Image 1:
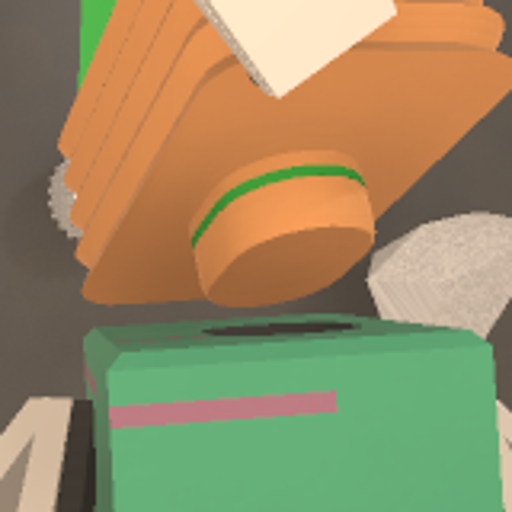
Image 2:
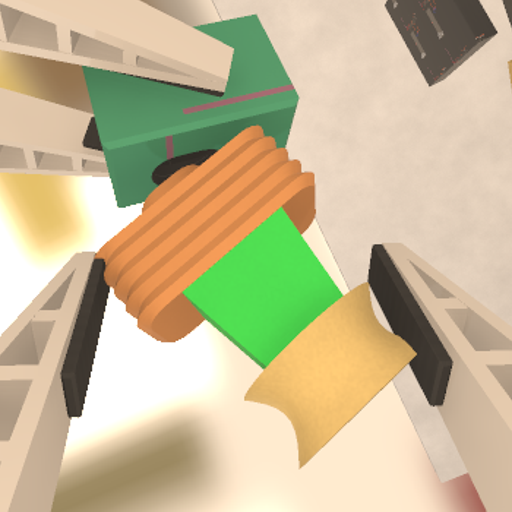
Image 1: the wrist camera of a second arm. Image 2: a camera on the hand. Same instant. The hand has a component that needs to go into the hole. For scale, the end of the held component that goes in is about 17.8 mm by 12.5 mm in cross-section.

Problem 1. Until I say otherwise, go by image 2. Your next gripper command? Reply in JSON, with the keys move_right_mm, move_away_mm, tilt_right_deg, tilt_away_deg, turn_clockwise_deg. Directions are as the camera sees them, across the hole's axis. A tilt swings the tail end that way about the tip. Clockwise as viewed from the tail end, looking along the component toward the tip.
{"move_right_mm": 5.4, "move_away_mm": 0.9, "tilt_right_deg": -21, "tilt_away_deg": 2, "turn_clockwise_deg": 13}
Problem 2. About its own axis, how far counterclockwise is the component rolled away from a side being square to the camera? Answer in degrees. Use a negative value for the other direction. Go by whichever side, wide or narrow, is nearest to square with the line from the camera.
-6
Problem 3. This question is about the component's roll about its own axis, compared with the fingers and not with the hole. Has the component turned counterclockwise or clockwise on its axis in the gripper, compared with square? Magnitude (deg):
14° counterclockwise
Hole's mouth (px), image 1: (279, 328)
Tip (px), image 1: (288, 269)
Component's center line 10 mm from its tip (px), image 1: (262, 161)
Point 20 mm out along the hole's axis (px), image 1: (265, 97)
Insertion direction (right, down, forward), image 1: [0.06, 1.00, -0.04]
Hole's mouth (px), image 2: (189, 168)
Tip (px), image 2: (172, 192)
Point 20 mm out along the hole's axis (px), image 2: (215, 244)
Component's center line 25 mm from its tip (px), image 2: (244, 271)
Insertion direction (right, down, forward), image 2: [-0.29, -0.82, 0.50]
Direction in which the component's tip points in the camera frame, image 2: [-0.62, -0.63, 0.47]
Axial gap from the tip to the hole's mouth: 5.0 mm
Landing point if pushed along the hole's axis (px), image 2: (166, 174)
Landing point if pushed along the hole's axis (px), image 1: (292, 331)
